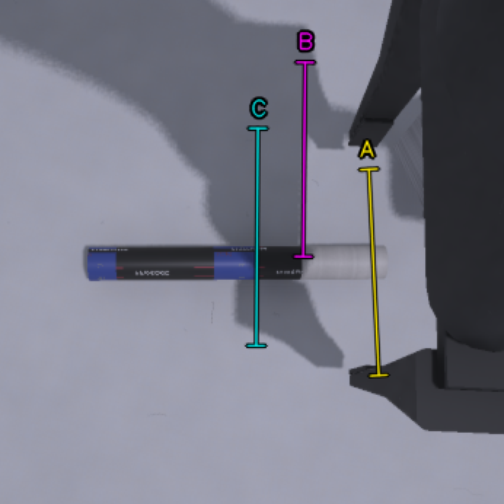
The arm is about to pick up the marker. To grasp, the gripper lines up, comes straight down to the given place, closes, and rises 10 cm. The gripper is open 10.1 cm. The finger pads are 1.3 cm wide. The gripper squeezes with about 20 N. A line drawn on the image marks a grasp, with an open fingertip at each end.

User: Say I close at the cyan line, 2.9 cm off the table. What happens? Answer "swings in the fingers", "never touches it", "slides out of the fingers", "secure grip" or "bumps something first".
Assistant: never touches it
